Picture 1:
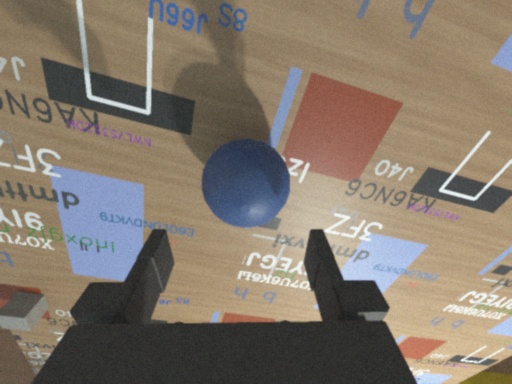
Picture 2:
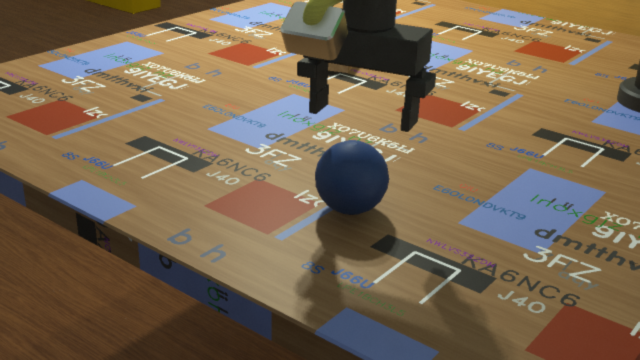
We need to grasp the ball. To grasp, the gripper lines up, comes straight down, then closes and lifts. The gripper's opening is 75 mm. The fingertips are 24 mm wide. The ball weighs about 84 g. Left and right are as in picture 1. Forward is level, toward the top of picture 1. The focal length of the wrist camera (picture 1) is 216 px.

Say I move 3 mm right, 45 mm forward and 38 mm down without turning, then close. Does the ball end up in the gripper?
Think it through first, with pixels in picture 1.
Open fingertips: [179, 143] and [305, 145]
Their height above the table: 47 mm
Way in: clear.
The fingers overlap it by 7 mm from their tips.
They meet a corner or a slope.
That's too steep for friction to hold.
Answer: No
